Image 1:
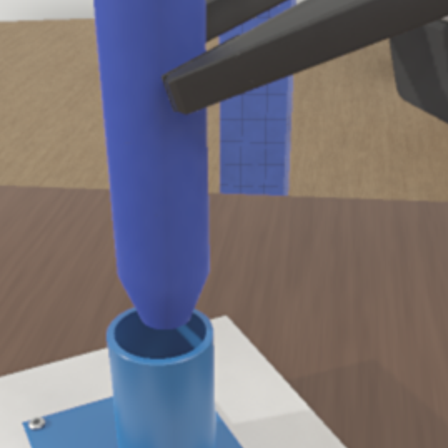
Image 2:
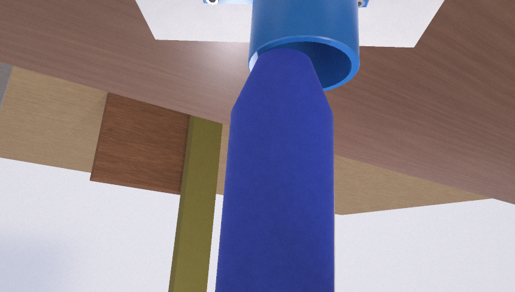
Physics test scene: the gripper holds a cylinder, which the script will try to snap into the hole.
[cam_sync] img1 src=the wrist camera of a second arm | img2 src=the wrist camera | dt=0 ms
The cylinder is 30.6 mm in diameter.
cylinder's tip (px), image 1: (165,315)
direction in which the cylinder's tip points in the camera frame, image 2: [0.06, -0.95, 0.31]
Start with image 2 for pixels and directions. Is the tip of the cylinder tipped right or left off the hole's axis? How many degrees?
0°
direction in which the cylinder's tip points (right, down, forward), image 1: [0.09, 0.86, 0.51]
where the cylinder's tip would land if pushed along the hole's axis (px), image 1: (166,317)
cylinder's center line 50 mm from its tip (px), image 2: (277,224)
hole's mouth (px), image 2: (302,69)
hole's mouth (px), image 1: (159,331)
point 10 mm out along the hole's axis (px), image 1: (158,306)
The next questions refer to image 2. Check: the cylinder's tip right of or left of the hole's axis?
left
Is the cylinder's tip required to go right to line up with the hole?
yes
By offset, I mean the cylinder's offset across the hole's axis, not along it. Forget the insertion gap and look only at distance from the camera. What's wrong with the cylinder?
Too close to the camera.
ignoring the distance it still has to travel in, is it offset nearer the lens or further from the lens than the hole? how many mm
nearer the lens, 5.1 mm
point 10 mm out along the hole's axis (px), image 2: (302,96)
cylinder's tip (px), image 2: (283,63)
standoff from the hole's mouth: 1.2 mm
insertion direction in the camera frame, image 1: [0.09, 0.86, 0.51]
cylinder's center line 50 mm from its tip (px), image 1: (158,180)
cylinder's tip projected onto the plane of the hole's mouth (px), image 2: (284,60)
